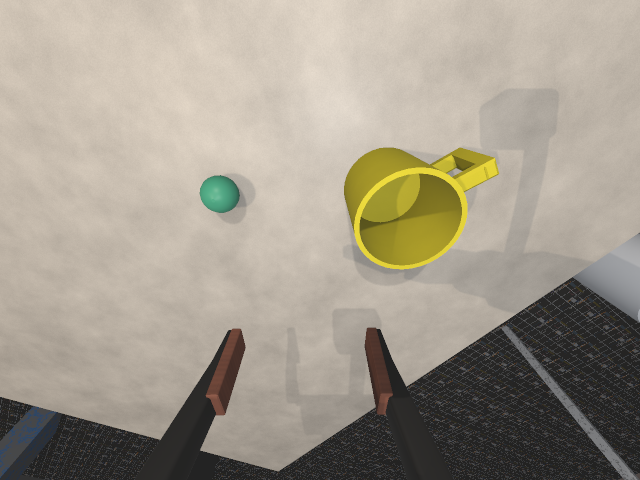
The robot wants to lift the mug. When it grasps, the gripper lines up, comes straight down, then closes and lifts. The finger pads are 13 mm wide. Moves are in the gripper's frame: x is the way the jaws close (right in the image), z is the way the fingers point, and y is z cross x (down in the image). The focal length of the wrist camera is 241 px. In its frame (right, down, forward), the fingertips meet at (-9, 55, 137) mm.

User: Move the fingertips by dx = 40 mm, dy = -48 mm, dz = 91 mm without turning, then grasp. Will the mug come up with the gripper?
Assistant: Yes
